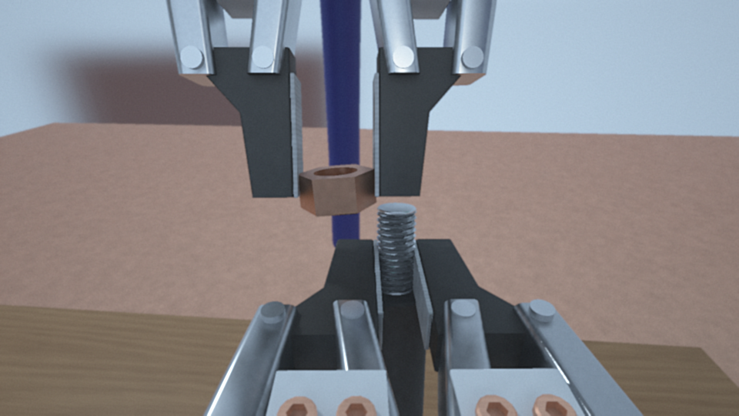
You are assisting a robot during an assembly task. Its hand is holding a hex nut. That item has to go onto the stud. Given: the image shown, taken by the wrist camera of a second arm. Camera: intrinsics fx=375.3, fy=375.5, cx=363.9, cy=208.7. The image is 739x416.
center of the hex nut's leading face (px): (338, 205)
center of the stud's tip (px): (396, 207)
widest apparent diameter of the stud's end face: 39 px
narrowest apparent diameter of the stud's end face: 10 px
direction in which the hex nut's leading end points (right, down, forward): [0.07, 0.96, 0.28]
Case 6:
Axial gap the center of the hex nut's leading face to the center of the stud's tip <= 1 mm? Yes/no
yes
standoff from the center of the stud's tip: 0.8 mm
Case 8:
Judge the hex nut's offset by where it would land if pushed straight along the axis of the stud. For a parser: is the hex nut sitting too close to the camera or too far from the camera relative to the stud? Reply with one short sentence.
It is too close to the camera.
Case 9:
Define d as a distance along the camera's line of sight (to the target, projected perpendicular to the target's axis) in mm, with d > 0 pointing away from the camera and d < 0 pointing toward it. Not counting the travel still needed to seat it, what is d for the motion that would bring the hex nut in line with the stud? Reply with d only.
1.7
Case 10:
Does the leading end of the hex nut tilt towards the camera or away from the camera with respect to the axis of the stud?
away
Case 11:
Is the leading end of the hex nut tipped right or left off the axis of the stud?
right
